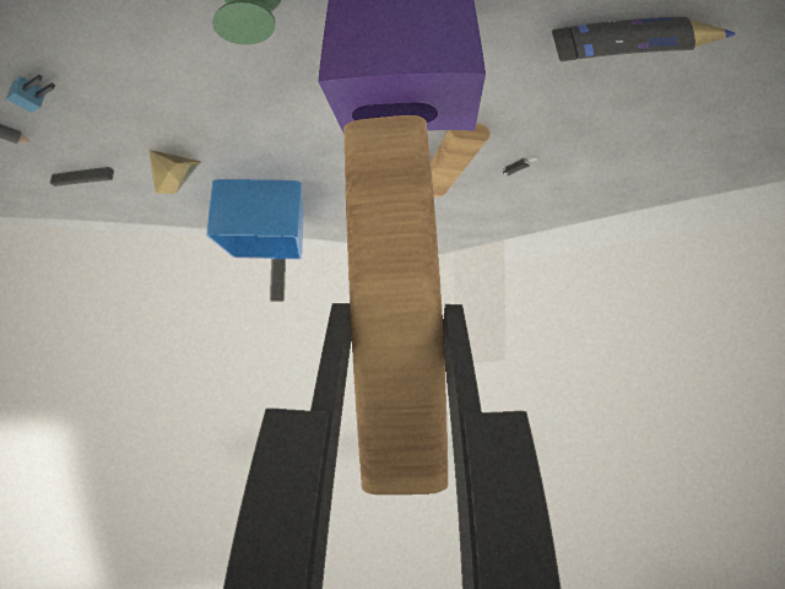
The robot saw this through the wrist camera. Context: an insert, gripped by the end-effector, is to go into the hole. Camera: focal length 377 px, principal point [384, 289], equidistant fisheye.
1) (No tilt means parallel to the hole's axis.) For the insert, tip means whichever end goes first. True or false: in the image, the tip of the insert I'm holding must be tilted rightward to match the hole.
True

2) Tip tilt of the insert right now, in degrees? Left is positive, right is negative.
+4°

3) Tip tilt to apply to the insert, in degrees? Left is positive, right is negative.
-4°

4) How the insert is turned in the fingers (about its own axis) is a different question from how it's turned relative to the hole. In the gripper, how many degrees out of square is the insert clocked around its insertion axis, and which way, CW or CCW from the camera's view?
4° CCW

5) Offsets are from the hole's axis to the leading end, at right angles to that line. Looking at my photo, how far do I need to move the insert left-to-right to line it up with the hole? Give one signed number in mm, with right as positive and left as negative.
+3.6 mm

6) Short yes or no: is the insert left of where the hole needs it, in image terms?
Yes

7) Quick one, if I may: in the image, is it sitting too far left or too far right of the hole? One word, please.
left
